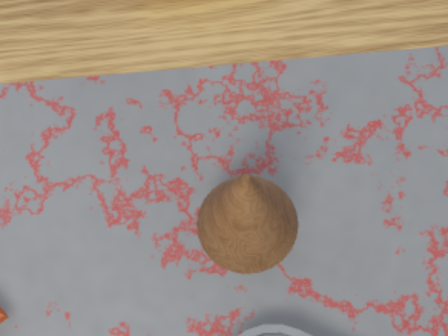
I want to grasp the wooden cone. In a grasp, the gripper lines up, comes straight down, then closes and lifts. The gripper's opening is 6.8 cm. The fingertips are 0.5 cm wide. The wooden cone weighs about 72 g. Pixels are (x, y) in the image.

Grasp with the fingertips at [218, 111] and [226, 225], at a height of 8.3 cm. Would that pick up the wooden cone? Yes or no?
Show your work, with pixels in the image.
Way in: clear.
Between the pads: nothing. They close 0.4 cm to the side of it.
Answer: No
